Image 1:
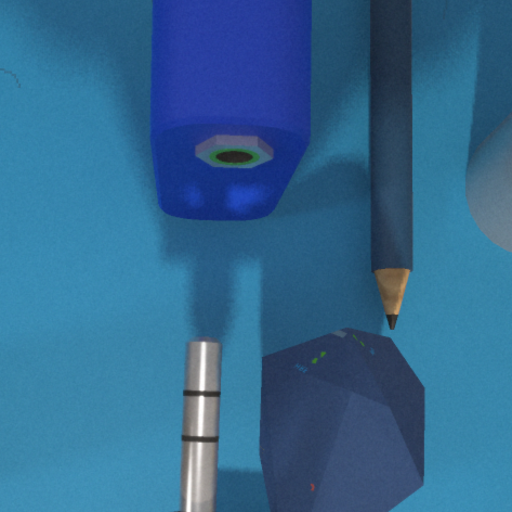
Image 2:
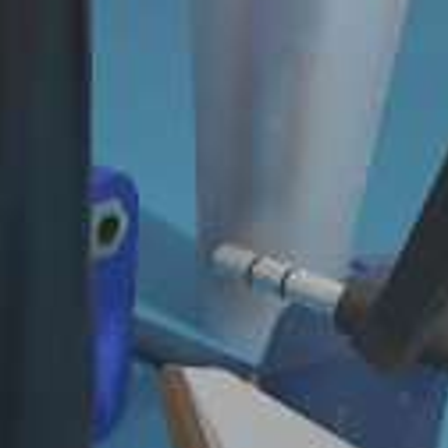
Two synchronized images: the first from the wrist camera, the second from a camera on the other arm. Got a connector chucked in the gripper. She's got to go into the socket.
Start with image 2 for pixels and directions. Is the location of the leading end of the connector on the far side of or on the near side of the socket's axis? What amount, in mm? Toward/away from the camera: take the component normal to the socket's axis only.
near side, 7.4 mm
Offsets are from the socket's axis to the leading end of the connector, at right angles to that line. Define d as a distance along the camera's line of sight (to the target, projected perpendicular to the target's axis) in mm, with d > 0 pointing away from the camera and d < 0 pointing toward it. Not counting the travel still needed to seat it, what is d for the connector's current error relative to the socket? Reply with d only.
-7.4
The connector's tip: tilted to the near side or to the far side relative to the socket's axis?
far side
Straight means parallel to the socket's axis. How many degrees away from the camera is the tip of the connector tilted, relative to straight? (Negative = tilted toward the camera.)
2°
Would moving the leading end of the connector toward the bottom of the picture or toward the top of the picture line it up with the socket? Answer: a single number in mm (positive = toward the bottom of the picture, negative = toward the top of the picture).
+2.7
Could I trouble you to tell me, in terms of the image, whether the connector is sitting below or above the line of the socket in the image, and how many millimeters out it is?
Above, 2.7 mm
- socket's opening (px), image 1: (234, 157)
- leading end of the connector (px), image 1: (203, 337)
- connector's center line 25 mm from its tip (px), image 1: (198, 485)
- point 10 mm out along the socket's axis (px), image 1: (233, 211)
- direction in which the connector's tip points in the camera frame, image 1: [0.04, -1.00, 0.06]
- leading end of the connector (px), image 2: (219, 258)
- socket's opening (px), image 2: (107, 230)
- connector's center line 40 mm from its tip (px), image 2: (400, 323)
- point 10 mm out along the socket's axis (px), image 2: (142, 243)
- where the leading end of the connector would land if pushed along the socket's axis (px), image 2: (92, 211)
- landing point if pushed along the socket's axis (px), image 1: (207, 144)
